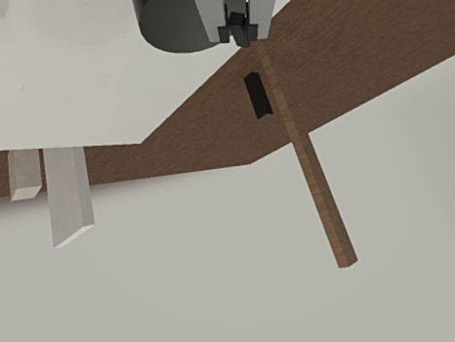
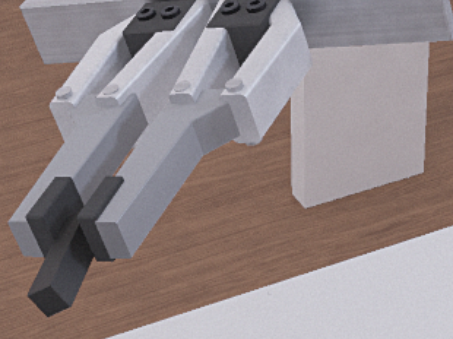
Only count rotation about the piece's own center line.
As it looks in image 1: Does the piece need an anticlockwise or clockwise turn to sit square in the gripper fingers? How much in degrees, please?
anticlockwise, 20 deg
